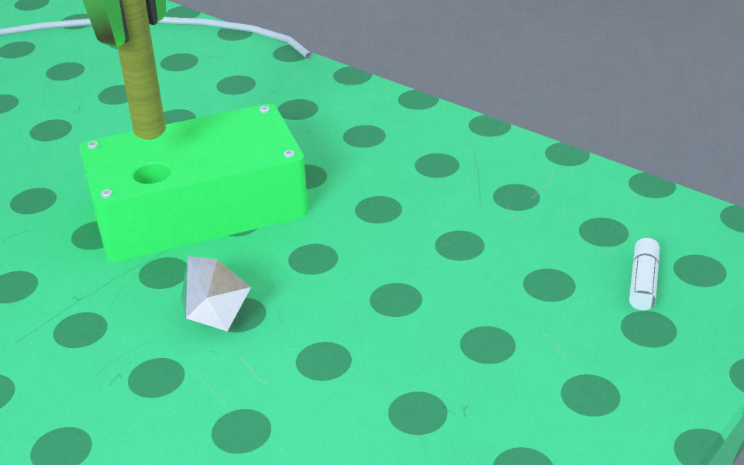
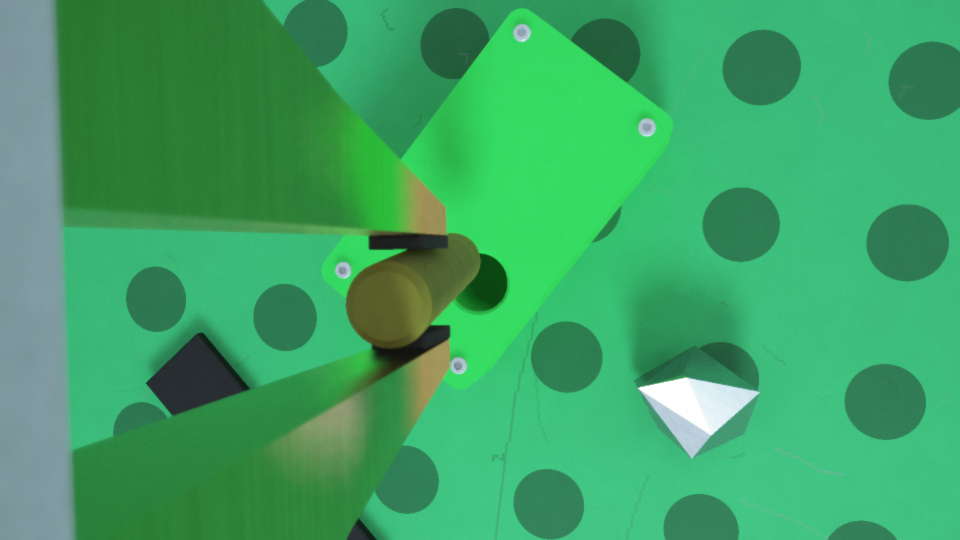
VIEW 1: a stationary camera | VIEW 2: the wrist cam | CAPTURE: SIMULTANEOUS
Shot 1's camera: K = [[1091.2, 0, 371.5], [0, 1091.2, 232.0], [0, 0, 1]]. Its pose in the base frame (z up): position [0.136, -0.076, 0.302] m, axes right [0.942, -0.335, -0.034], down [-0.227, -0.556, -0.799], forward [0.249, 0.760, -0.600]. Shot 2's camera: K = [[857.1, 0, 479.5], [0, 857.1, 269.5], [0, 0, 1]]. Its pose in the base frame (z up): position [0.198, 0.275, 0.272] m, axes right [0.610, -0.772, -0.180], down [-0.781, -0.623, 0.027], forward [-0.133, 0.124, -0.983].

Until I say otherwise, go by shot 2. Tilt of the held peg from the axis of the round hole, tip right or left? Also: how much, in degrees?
Left, 5 degrees
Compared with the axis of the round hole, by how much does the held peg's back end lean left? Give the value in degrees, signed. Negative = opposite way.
-5
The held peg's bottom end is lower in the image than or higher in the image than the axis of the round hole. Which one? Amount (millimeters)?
Higher, 6 mm
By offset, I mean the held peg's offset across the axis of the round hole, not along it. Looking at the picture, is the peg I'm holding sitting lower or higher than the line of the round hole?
higher
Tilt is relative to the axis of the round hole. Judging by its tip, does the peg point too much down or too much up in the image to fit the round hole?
up
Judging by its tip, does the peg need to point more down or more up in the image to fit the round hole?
down
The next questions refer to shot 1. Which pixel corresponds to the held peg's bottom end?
(150, 131)
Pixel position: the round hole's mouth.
(151, 172)
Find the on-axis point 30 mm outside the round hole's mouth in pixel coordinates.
(139, 107)
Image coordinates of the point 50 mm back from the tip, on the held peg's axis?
(131, 23)
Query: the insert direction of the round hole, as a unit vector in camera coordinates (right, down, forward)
[0.03, 0.80, 0.60]
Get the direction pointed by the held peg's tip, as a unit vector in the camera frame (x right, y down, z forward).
[0.00, 0.73, 0.68]
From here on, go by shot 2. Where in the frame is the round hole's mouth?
(478, 282)
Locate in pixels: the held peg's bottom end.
(453, 260)
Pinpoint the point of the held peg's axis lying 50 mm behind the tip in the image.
(417, 285)
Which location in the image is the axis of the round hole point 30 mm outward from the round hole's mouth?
(452, 288)
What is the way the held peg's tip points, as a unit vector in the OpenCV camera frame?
[0.10, -0.10, 0.99]
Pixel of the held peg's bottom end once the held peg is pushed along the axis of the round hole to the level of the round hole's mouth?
(466, 259)
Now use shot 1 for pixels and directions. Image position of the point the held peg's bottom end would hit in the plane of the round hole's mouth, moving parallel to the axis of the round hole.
(155, 163)
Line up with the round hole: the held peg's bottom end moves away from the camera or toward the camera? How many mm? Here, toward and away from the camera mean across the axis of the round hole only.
Toward, 6 mm
